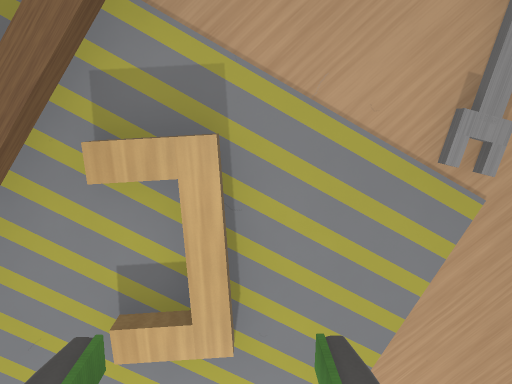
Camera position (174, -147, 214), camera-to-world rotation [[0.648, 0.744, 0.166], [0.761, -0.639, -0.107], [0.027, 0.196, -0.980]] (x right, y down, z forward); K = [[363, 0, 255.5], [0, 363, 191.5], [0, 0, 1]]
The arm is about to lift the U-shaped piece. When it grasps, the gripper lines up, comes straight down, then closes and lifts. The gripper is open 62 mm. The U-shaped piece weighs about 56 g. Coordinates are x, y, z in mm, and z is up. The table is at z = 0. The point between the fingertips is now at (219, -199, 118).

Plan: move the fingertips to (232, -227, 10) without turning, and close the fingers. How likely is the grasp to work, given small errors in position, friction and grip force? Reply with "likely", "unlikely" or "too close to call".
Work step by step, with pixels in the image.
Open fingertips: (156, 282) and (259, 281)
Their height above the table: 10 mm
Way in: clear.
The fingers overlap it by 8 mm from their tips.
Width at the pads: 22 mm
Once gripped, the pads press on it head-on.
Weight: about 56 g
Center of mass: (181, 250), 26 mm horizontally from the middle of where it's gripped
The pads can hold that.
Answer: likely

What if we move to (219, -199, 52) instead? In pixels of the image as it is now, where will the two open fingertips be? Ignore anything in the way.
(158, 264) and (289, 264)

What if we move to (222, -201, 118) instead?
(107, 363) and (315, 361)
